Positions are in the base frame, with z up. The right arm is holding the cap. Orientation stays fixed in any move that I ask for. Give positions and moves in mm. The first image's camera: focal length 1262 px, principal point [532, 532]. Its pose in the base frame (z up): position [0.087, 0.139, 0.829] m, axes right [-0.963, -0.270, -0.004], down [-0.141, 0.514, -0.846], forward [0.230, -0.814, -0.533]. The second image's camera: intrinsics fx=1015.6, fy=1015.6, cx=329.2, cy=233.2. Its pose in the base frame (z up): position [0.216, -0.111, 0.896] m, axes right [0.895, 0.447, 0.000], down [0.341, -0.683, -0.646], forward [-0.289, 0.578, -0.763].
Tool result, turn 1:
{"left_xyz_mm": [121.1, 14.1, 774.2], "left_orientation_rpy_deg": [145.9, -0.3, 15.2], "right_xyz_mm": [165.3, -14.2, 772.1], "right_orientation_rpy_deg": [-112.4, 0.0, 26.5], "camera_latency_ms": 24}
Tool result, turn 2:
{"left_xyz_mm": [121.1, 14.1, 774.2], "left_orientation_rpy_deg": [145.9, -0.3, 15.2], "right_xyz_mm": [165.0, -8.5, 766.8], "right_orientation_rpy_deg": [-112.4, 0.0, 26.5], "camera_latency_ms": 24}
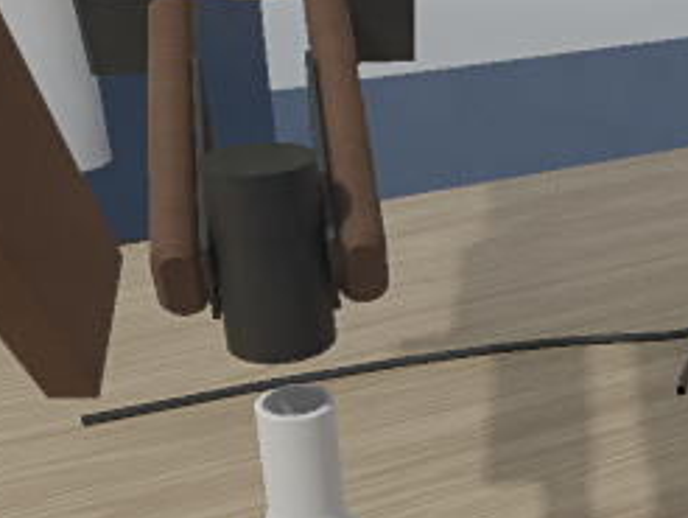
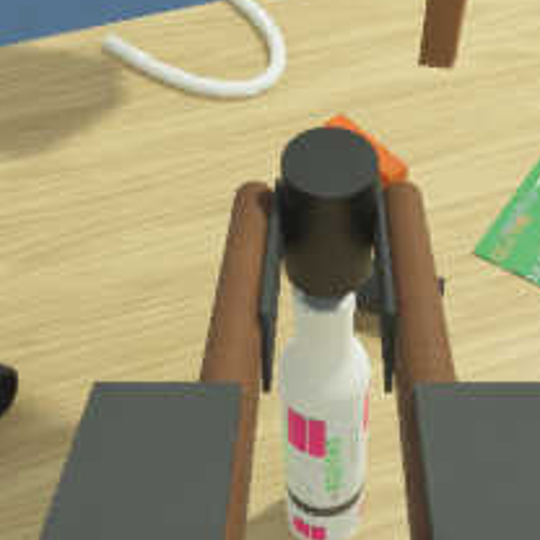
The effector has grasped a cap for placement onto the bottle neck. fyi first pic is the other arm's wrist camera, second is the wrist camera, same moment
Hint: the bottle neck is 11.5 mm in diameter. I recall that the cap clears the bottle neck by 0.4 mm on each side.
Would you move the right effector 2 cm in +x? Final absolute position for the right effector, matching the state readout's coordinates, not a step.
[185.0, -8.5, 766.8]
